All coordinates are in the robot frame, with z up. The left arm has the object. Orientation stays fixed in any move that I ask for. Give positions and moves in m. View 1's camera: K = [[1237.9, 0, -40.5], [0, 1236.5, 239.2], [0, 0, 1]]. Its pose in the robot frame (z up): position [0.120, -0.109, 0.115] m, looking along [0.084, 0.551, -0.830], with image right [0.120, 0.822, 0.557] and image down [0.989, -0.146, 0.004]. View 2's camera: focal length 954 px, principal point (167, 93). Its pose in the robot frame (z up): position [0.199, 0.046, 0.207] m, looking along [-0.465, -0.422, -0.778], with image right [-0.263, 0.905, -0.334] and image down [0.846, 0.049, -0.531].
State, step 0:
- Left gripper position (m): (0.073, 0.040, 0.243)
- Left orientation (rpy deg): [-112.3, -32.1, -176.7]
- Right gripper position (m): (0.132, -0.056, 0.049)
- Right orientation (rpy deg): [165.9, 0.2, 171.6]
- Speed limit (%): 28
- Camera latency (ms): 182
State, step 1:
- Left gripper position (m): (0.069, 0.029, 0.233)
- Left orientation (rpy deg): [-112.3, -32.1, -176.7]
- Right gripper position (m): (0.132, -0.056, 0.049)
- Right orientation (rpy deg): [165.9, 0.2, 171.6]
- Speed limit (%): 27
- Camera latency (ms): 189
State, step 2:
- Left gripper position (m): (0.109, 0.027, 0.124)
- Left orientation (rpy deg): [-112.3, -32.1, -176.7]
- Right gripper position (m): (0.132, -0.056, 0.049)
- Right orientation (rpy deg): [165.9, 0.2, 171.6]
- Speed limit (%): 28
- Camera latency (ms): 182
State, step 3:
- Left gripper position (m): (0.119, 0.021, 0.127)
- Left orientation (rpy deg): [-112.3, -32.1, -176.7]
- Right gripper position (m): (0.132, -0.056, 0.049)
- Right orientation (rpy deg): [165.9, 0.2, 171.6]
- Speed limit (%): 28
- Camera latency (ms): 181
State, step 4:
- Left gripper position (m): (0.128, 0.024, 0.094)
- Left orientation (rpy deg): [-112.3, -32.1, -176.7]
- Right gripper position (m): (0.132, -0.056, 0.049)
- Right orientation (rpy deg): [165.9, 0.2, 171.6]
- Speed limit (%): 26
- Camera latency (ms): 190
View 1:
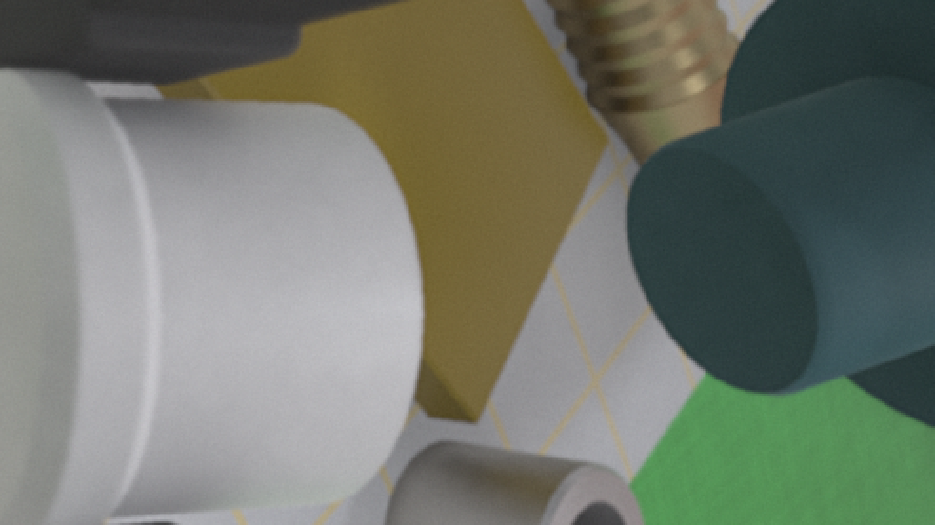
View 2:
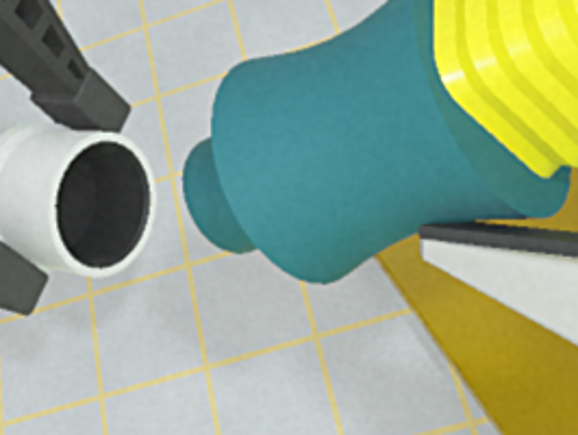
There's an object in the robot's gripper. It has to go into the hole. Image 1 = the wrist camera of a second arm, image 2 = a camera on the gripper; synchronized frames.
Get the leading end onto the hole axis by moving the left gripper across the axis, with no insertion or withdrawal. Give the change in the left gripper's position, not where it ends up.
(0.002, 0.001, -0.004)
